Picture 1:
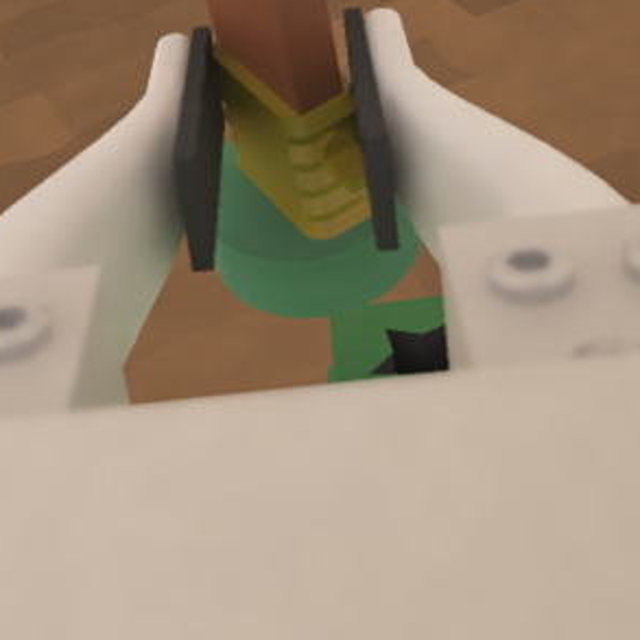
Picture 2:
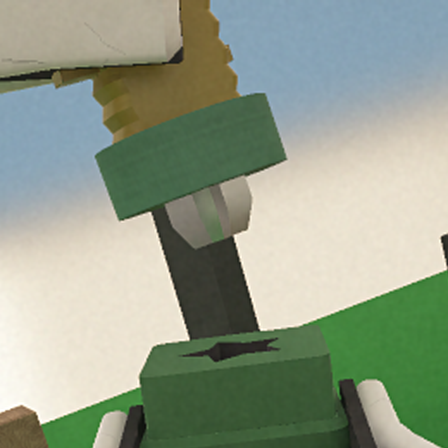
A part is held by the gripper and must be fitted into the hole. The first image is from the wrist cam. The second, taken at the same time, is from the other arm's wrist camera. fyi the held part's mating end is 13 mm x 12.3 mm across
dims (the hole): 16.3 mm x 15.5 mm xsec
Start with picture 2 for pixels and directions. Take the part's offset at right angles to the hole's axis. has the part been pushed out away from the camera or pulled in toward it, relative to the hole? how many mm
pushed out away from the camera, 11.8 mm
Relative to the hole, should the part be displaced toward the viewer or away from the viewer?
Toward the viewer
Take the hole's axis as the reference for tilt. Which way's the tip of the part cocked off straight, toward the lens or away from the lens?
Toward
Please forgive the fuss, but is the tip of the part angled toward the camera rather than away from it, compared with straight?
Yes
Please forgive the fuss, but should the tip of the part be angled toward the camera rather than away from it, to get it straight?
No
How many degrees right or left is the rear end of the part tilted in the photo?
12° left.
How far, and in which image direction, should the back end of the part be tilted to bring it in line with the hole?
12° to the right
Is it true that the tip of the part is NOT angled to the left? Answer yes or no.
yes
